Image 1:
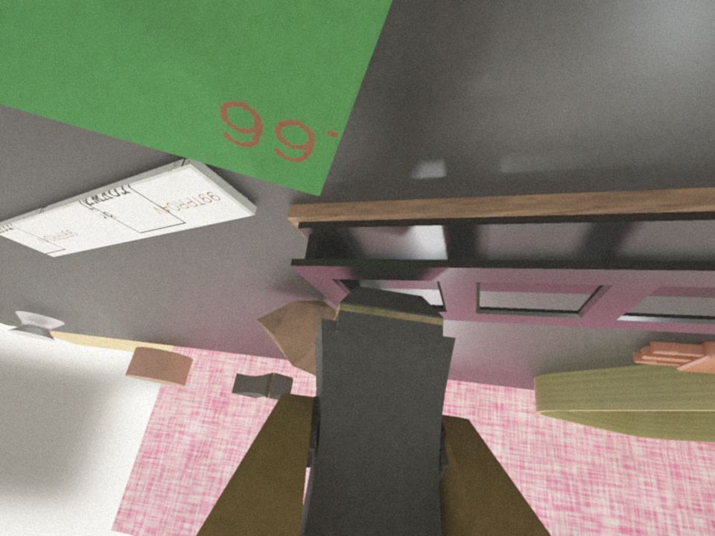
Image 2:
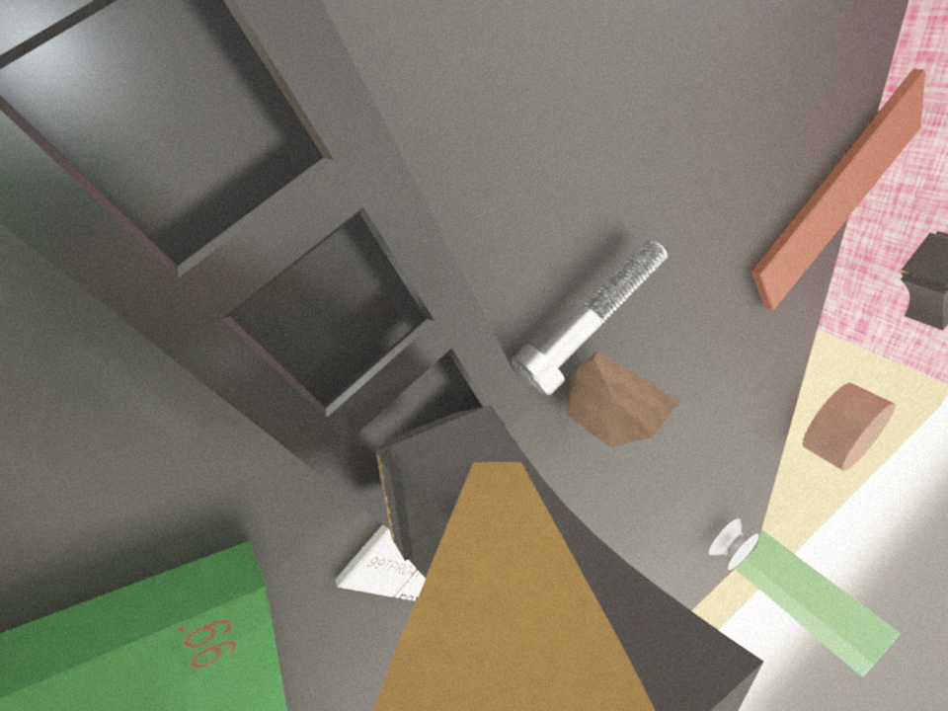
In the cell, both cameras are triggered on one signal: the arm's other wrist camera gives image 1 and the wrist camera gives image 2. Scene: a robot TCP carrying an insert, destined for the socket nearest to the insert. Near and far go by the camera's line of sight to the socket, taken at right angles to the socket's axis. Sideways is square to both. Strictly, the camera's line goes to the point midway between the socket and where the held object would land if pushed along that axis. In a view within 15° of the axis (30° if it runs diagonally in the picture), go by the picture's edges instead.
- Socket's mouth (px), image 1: (393, 296)
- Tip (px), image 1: (382, 301)
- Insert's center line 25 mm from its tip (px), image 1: (375, 391)
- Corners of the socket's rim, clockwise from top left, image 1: (336, 280), (435, 282), (443, 311), (361, 307)
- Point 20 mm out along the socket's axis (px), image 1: (387, 363)
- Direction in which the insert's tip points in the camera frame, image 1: [0.09, -0.90, 0.43]
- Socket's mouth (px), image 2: (431, 427)
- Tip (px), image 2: (424, 455)
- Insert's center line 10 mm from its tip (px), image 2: (445, 481)
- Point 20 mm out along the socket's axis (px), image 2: (481, 476)
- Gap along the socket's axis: 3.4 mm
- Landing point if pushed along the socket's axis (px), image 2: (417, 447)
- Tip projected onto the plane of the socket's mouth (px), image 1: (383, 290)

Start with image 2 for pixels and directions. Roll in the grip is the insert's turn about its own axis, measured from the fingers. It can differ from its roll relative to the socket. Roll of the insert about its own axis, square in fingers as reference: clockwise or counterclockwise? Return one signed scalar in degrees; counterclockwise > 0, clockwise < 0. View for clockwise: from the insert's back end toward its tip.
0

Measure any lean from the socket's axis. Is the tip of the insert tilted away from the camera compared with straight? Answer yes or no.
yes

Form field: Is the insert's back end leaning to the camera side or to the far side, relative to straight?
The back end leans 3° to the camera side.

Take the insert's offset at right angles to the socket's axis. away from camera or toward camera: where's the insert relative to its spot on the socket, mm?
away from camera, 1.7 mm

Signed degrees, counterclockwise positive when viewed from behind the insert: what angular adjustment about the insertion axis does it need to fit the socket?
+25

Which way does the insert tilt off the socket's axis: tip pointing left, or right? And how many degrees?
Right, 4°

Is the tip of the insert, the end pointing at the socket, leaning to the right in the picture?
Yes

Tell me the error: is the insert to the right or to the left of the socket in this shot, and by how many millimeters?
To the left, 5.7 millimeters

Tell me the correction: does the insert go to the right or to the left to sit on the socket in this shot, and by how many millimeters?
To the right, 5.7 millimeters

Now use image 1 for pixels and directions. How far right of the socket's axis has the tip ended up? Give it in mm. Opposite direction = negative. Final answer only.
-3.2

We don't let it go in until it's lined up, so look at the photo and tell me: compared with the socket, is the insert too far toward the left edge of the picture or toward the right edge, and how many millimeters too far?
Toward the left edge, 3.2 mm
